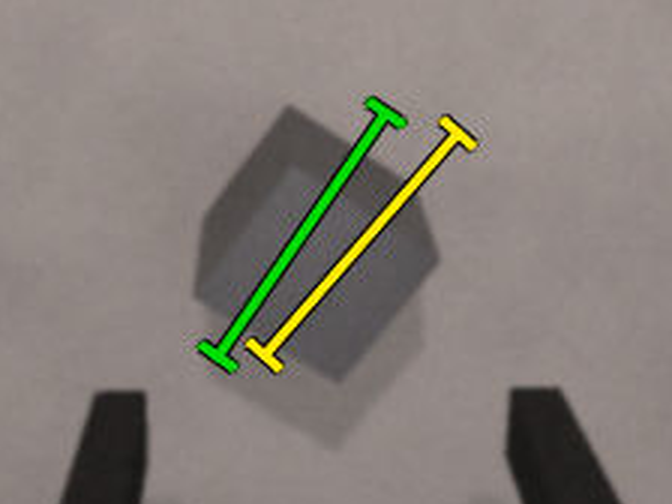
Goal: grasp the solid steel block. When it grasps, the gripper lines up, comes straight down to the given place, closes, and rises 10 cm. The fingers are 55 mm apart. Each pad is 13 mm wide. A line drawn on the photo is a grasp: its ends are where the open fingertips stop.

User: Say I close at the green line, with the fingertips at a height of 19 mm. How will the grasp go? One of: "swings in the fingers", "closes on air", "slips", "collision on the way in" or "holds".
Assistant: holds
